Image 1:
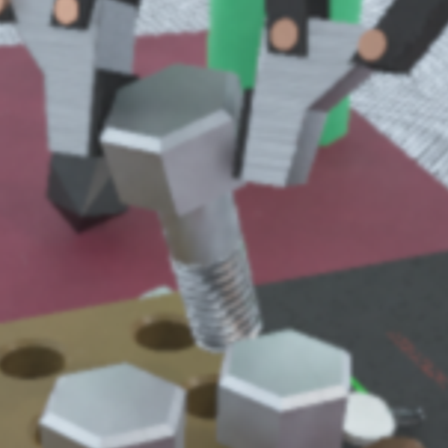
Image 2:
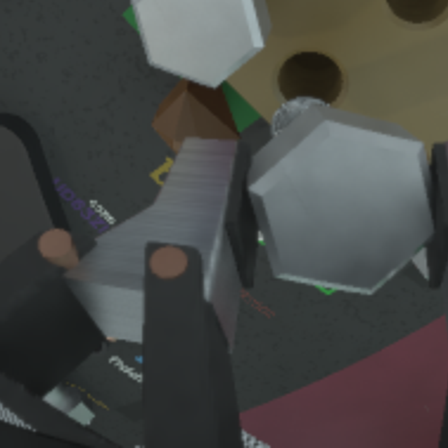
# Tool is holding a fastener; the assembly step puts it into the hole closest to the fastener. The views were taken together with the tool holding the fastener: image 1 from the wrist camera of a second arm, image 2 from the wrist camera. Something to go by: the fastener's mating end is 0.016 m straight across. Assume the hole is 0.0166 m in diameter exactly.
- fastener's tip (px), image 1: (227, 330)
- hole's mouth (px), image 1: (215, 396)
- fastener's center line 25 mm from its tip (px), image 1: (204, 240)
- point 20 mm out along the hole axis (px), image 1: (219, 320)
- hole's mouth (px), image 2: (310, 83)
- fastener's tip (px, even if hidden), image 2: (304, 128)
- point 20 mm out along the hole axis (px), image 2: (305, 119)
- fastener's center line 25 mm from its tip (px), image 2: (319, 157)
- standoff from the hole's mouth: 14.8 mm
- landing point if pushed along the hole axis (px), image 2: (308, 101)
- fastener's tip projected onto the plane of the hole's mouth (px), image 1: (224, 386)

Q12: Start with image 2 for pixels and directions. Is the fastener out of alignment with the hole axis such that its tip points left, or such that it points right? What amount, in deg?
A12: 8° left

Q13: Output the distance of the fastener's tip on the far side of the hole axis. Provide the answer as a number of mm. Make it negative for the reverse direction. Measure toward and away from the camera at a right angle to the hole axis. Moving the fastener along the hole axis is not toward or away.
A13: 5.1

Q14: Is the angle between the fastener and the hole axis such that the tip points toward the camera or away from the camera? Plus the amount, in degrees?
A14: 16° away
